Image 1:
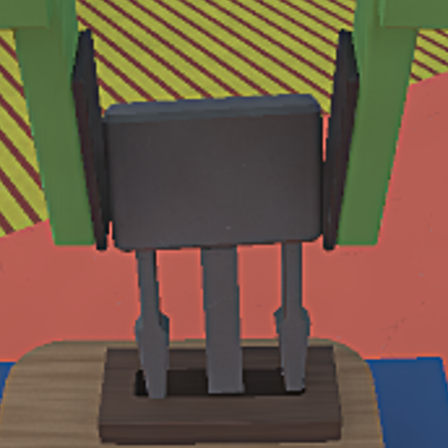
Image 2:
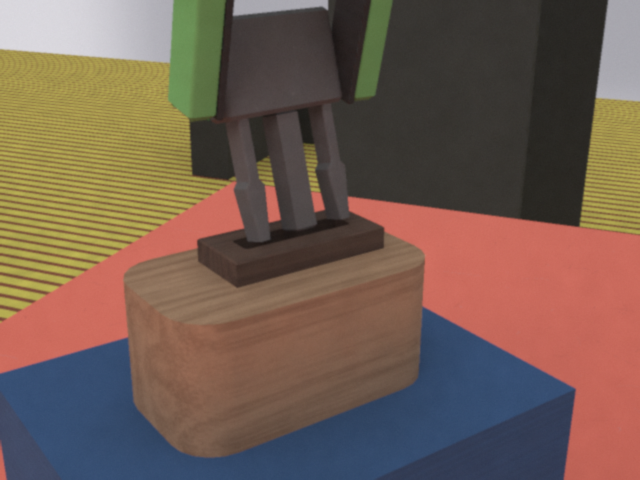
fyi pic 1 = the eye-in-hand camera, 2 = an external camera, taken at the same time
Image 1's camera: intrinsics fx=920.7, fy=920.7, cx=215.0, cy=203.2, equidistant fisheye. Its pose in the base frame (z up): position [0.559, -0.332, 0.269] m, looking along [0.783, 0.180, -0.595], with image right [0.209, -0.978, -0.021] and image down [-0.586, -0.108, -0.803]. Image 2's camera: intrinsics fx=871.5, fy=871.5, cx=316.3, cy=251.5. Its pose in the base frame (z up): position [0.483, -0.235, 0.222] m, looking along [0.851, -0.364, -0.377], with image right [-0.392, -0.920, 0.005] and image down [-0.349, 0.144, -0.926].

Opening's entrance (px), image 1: (219, 382)
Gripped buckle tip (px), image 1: (225, 385)
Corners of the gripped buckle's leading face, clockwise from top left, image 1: (149, 379), (299, 371), (303, 389), (148, 398)
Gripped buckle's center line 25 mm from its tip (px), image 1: (218, 255)
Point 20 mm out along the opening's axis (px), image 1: (217, 300)
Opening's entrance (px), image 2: (292, 232)
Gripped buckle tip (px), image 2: (299, 228)
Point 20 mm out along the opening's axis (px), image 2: (292, 152)
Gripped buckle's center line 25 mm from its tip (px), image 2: (281, 125)
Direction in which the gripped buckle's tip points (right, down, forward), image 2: [0.17, 0.97, 0.18]
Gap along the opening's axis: 1.2 mm
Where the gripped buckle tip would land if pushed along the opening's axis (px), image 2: (299, 233)
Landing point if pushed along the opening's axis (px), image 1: (225, 389)

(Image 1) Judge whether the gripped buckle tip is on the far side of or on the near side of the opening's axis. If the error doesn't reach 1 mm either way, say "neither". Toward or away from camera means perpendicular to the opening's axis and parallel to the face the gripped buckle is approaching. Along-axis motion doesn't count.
Near side

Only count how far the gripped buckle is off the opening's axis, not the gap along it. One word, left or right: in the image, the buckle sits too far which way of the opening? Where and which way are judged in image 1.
right

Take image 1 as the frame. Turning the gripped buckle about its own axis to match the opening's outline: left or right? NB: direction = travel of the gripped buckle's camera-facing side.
Left

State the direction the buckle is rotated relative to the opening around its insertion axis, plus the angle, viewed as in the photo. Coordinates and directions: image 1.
counterclockwise, 2°

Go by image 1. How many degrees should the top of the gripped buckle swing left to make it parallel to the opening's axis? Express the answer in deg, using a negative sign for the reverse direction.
-1

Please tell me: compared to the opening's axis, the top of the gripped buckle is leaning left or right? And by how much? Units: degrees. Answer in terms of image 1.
1 degree left

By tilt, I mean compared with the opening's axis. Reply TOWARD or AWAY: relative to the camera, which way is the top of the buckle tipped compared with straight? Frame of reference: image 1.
AWAY

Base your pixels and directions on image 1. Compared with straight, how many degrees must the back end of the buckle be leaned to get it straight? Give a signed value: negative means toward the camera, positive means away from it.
-15°

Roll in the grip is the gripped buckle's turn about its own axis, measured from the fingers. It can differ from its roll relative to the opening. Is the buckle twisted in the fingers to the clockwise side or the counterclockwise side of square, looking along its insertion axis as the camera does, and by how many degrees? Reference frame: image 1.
the counterclockwise side, 2 degrees

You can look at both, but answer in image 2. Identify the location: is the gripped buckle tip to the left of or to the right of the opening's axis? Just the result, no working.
Right

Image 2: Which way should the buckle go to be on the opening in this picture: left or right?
left
